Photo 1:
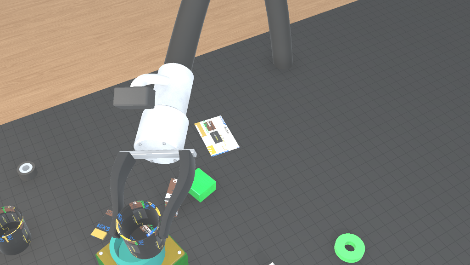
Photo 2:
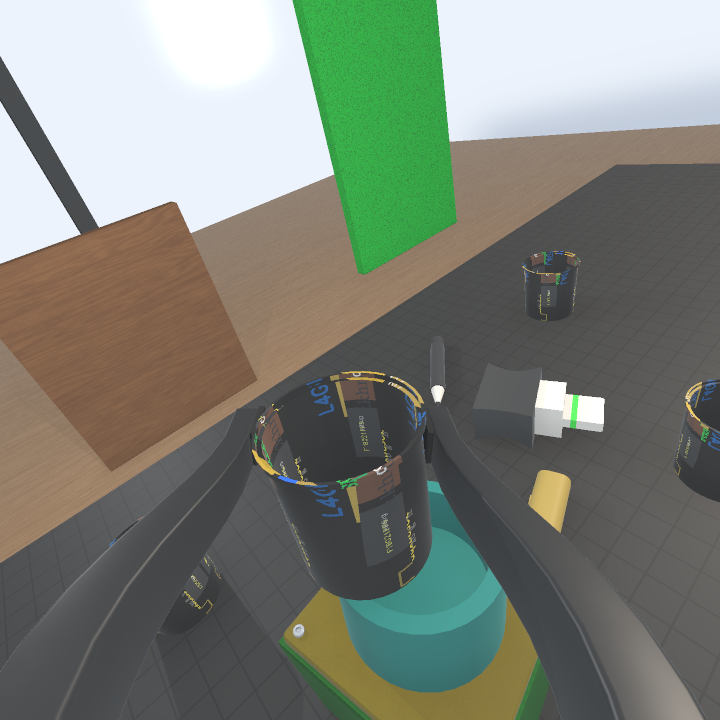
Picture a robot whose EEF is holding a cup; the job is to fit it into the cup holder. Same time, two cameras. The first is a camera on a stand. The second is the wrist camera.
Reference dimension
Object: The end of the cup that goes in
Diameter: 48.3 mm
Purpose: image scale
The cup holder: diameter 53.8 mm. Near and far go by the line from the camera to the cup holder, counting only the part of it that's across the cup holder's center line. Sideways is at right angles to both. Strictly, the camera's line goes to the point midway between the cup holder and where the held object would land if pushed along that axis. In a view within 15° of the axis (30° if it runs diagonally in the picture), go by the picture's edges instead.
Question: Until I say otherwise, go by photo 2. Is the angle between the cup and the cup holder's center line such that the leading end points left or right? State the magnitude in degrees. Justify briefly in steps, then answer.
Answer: Leading end at (367, 535)
50 mm back along its center line: (341, 432)
If it were straight, that would be at (347, 429)
The difference has a component of 5.9 px left
At about 3.16 px/mm, that's 5.9 / 3.16 = 1.9 mm
Its tail end leans asin(1.9 / 50) = 2° that way, so its leading end points right
=> Right, 2 degrees
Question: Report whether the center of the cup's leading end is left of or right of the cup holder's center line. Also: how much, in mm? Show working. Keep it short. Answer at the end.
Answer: Leading end at (367, 535), cup holder at (416, 543)
Gap along the axis ≈ 7.4 mm
Pushed straight in, it lands at (369, 549)
Its miss has a component of 47.1 px left
Scale that way ≈ 2.63 px/mm
Offset = 47.1 / 2.63 = 17.9 mm
=> Left, 17.9 mm
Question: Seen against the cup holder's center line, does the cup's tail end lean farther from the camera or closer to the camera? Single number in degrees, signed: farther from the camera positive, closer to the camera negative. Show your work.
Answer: If it were straight, the cup would be seen about 40° from end-on
It's seen about 38° from end-on
Its tail end leans 40 - 38 = 2° closer to the camera, so its leading end points farther from the camera
=> -2
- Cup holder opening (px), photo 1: (134, 242)
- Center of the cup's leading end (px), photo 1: (146, 241)
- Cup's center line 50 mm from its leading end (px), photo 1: (139, 222)
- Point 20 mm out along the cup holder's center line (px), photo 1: (130, 235)
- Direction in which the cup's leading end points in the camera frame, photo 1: [0.05, 0.61, 0.79]
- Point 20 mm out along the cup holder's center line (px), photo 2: (412, 506)
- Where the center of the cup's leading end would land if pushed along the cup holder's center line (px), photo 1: (148, 243)
